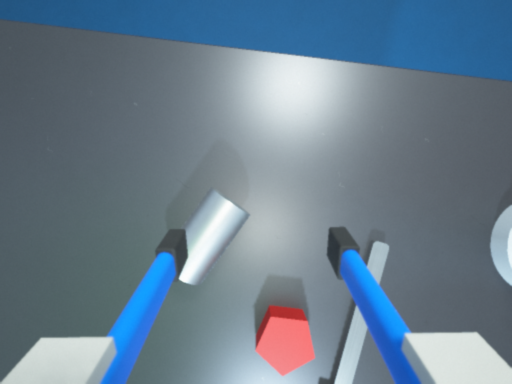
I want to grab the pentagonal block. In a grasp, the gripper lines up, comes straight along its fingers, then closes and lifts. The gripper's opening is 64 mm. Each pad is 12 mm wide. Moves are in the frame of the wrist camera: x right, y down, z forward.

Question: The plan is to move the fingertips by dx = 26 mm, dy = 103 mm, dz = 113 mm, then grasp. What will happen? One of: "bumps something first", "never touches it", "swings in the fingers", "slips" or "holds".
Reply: holds

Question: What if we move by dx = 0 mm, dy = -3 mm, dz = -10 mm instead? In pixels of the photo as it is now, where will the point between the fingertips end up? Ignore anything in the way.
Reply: [257, 239]

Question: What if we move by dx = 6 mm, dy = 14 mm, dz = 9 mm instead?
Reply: [269, 266]

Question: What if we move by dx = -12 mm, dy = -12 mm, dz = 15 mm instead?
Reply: [234, 213]

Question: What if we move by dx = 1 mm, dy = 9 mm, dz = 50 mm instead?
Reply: [259, 242]

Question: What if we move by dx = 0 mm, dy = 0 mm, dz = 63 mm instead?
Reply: [256, 225]

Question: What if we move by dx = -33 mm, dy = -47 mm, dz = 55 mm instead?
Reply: [207, 155]

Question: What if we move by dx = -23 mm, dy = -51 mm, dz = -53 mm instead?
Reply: [170, 85]
